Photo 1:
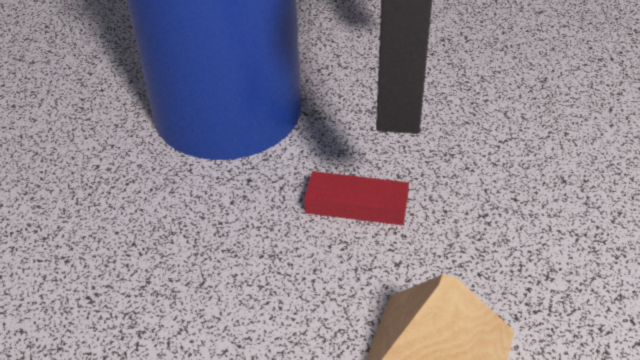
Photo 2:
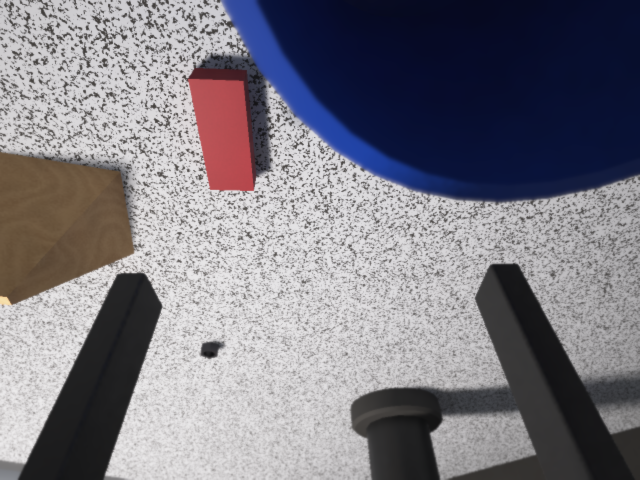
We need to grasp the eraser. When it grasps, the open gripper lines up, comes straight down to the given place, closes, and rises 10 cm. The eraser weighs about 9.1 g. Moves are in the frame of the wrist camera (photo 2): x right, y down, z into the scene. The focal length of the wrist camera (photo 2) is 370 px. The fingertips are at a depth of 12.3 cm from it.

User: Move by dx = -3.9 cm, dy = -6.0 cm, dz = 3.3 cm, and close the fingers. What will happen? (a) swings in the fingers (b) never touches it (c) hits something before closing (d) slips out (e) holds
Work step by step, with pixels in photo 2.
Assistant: Open fingertips: (98, 135) and (354, 129)
Their height above the table: 0.7 cm
Way in: clear.
The fingers overlap it by 0.4 cm from their tips.
Width at the pads: 2.0 cm
Once gripped, the pads press on it head-on.
Weight: about 9.1 g
Center of mass: (226, 134), 0.2 cm horizontally from the middle of where it's gripped
The pads can hold that.
Answer: e

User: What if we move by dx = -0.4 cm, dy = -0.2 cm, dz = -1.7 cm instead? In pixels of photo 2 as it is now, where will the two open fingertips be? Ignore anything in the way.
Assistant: (114, 290) and (492, 280)

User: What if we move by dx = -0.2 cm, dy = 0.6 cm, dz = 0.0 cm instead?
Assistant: (150, 308) and (475, 300)

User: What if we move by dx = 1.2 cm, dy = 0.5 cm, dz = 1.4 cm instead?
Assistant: (205, 297) and (496, 290)

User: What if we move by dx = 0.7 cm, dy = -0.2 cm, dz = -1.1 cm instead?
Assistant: (163, 289) and (520, 280)

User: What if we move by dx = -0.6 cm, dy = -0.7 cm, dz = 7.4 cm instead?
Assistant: (206, 257) and (408, 252)

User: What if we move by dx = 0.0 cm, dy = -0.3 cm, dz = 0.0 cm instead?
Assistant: (155, 280) and (480, 272)

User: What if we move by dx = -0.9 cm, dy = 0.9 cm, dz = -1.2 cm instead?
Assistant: (108, 324) and (469, 314)

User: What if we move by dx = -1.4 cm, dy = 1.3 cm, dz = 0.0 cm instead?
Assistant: (113, 328) and (438, 320)
